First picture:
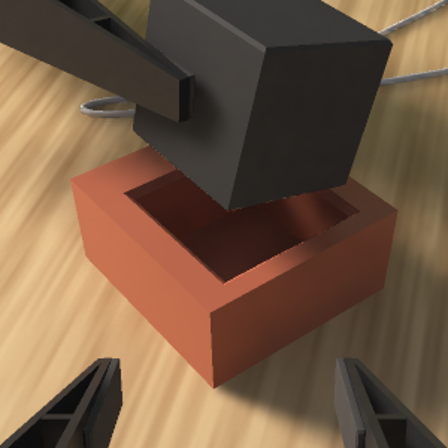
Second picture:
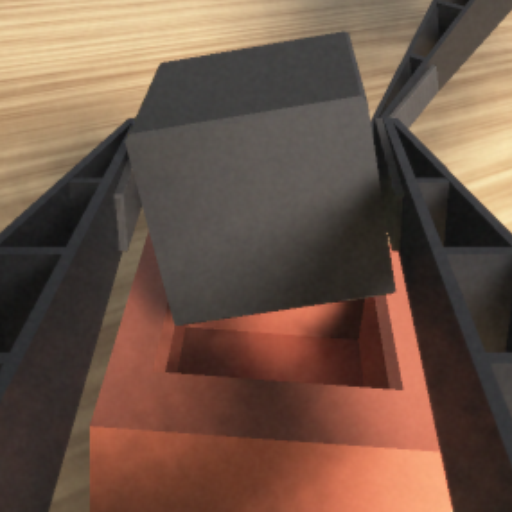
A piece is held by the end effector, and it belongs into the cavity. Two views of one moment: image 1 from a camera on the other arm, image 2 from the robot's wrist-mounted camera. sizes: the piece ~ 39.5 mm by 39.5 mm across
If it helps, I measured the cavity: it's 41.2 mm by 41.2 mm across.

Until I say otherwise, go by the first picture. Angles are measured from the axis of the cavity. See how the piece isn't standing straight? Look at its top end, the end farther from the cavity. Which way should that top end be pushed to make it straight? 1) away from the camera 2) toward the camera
2
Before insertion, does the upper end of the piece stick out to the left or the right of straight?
right
